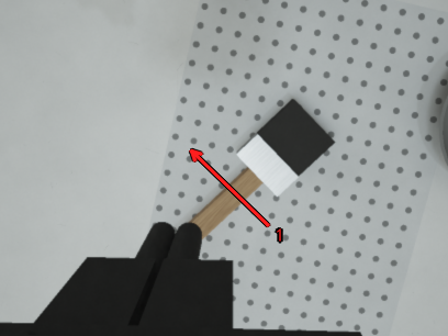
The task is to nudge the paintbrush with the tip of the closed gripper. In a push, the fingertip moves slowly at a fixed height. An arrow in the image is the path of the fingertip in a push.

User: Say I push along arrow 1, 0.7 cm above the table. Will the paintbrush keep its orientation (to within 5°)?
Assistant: No.
